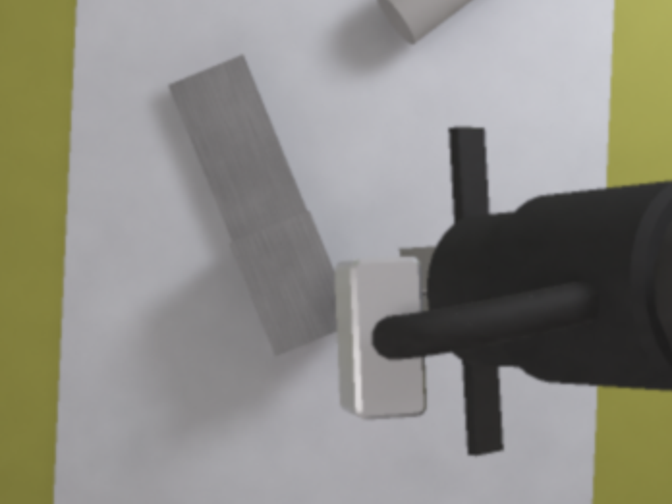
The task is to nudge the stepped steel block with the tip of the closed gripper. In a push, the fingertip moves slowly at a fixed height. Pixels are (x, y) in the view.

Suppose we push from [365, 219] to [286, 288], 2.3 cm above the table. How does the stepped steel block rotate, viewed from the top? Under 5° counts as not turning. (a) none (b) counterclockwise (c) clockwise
c
